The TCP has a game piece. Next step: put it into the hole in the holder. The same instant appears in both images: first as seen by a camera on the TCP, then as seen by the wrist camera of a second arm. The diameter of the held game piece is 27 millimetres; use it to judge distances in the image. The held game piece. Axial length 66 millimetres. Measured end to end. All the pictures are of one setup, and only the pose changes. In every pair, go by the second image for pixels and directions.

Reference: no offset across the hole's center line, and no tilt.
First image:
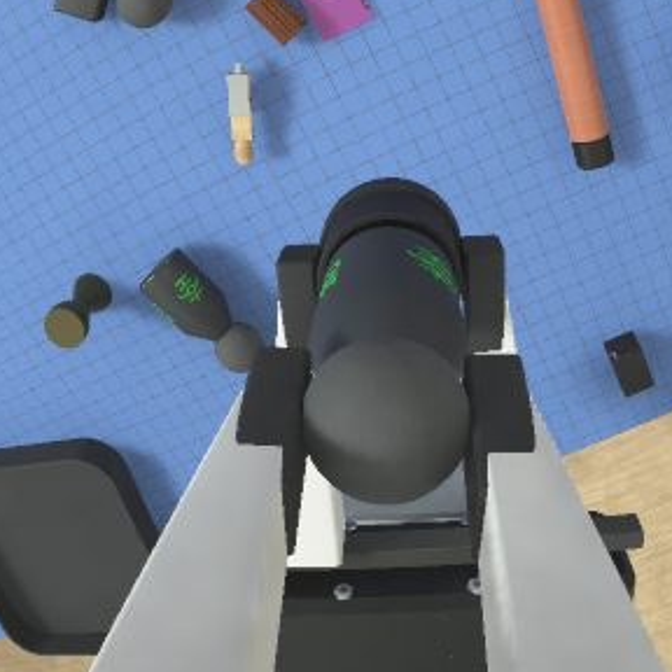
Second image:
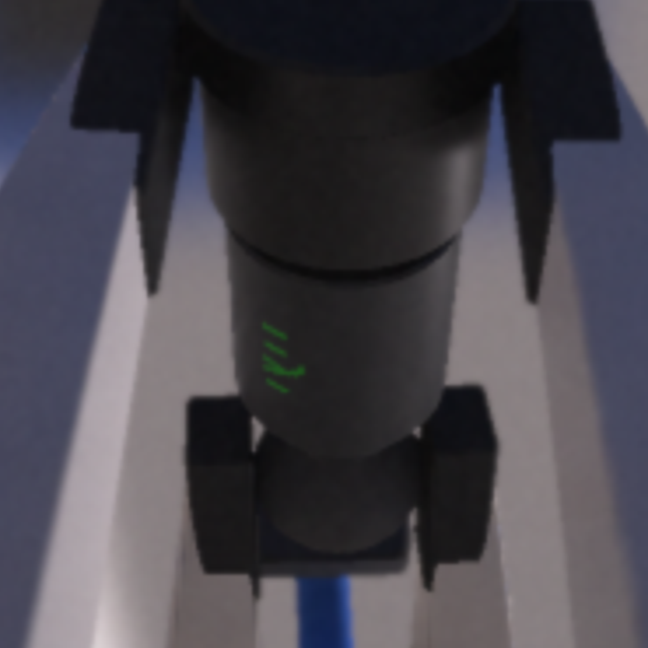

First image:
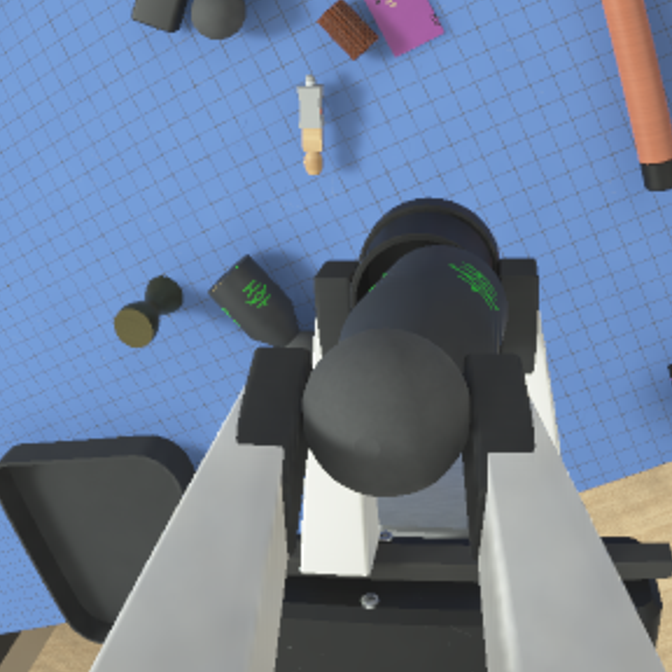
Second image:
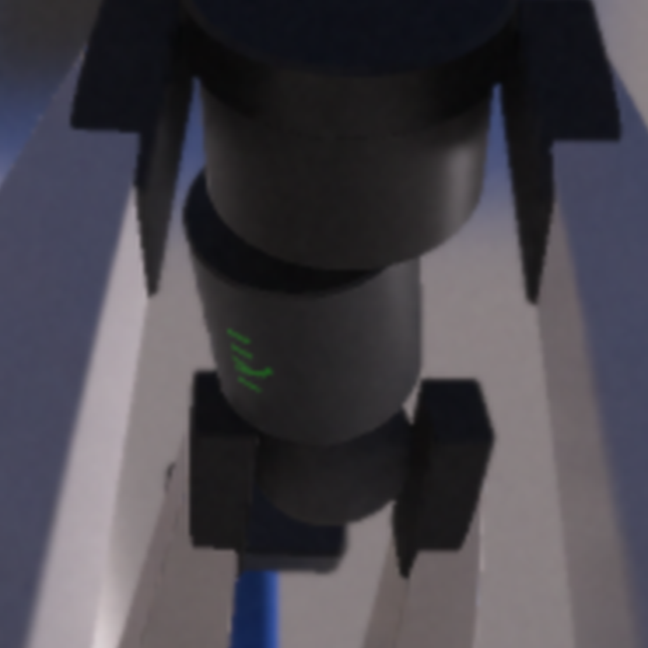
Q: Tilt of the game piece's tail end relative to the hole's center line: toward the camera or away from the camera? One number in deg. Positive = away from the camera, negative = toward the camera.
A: 5
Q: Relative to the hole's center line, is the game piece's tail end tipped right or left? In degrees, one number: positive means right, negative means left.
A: 4
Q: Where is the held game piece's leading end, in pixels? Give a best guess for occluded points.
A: (299, 203)
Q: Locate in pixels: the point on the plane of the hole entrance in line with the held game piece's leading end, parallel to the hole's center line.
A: (299, 167)
